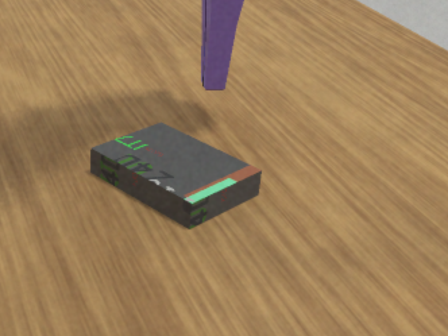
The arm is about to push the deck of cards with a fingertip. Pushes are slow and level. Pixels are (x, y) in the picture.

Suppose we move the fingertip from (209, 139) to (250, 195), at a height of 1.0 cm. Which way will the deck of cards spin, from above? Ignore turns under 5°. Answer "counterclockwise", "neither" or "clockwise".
clockwise
